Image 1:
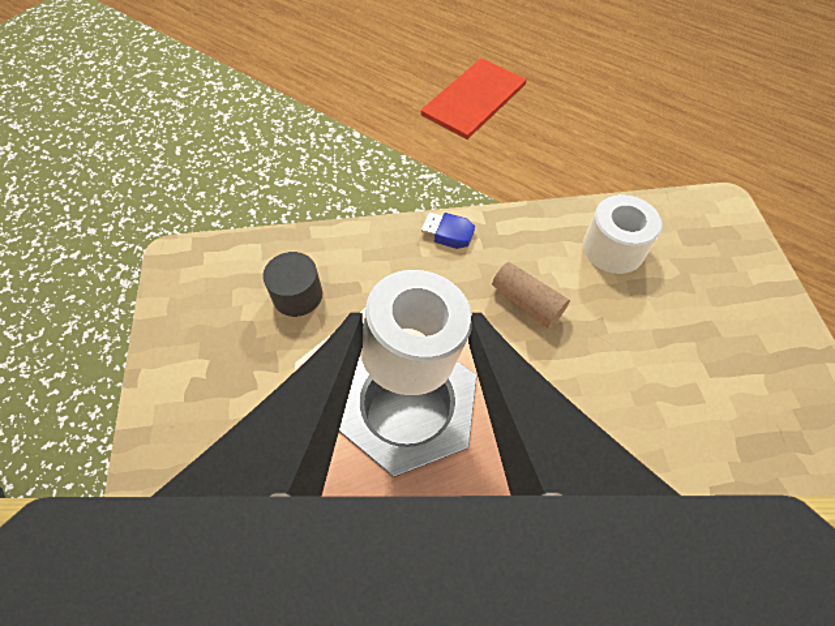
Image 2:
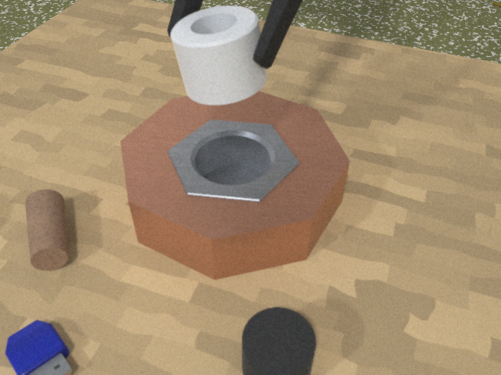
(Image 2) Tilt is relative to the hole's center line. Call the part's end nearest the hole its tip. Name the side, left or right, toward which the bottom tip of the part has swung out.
right
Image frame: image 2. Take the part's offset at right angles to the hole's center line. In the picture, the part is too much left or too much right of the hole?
Too much left
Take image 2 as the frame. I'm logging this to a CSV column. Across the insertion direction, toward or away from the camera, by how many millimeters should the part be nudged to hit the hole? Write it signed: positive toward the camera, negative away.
-1
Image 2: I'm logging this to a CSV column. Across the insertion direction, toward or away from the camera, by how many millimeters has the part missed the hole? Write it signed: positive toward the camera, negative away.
1
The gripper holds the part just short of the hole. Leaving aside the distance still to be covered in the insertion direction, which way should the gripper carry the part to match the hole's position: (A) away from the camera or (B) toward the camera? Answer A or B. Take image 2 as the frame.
A
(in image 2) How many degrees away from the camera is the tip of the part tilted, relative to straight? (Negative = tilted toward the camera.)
-2.7°
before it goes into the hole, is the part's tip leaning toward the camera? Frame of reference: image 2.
yes
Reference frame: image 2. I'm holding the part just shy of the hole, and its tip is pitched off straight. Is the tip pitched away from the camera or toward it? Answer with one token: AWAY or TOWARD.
TOWARD
